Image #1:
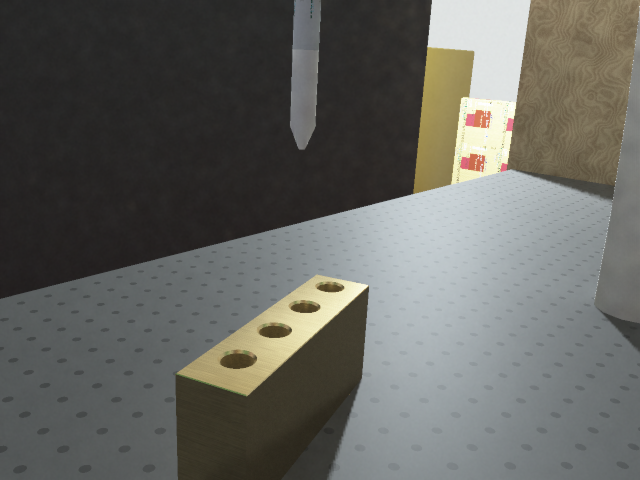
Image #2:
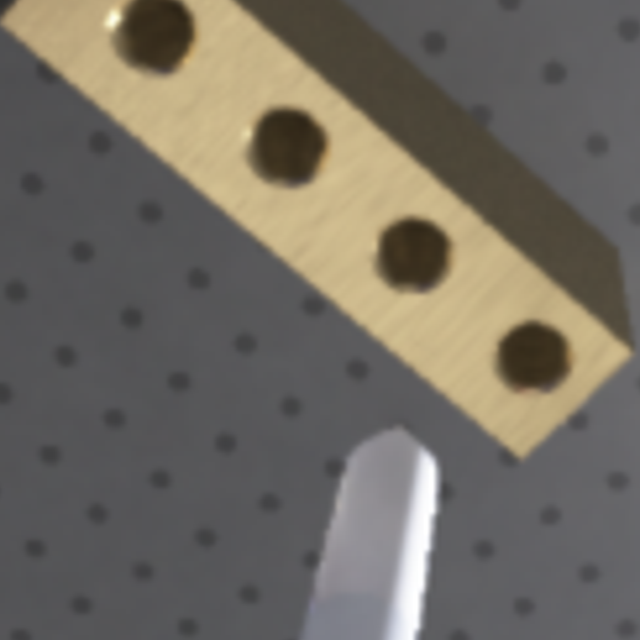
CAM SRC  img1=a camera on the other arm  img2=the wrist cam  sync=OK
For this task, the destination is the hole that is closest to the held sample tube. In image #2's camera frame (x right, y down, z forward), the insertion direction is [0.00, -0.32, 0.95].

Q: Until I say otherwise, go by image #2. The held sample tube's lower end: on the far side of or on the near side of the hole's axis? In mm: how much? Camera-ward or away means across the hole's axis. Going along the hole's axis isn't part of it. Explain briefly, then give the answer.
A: Image #2: tip at (398,437), hole at (412,255)
Image #1: tip at (301,149), hole at (304,306)
Let g be the gap along the axis, d the offset away from image #2's camera, and s the offset to the right in image #2
s ≈ 4.4 mm
In image #2 it looks 27.1 mm out along the axis: 0.36 g + 0.93 d - 0.02 s = 27.1
In image #1 it looks 81.2 mm out along the axis: 0.92 g + 0.04 d + 0.4 s = 81.2
Solving: g = 86.5 mm, d = -4.3 mm
Final answer: 4.3 mm to the near side
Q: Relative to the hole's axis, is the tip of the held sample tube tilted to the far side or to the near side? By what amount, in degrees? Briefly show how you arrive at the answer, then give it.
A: Tip at (398,437)
30 mm back along its center line: (376,547)
If it were straight, that would be at (376,547)
The difference has a component of 0.0 px to the far side
At about 6.67 px/mm, that's 0.0 / 6.67 = 0.0 mm
Its tail end leans asin(0.0 / 30) = 0° that way
Final answer: 0°
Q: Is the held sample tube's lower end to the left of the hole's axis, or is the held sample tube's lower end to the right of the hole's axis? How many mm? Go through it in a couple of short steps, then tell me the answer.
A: Tip at (398,437), hole at (412,255)
Gap along the axis ≈ 86.9 mm
Pushed straight in, it lands at (437,238)
Its miss has a component of 20.9 px right
Scale that way ≈ 4.76 px/mm
Offset = 20.9 / 4.76 = 4.4 mm
Final answer: 4.4 mm right
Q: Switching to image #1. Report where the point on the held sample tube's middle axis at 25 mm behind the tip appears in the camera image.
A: (303,100)
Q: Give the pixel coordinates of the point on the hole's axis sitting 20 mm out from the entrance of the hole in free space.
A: (306,272)
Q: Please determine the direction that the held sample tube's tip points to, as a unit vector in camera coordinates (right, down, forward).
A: [-0.05, 0.95, 0.29]
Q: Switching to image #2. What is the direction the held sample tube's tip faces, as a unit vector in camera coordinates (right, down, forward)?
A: [0.00, -0.32, 0.95]
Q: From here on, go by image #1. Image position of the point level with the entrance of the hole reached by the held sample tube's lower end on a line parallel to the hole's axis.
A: (295,303)
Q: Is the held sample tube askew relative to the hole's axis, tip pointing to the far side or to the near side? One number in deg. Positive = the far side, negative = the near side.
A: 0
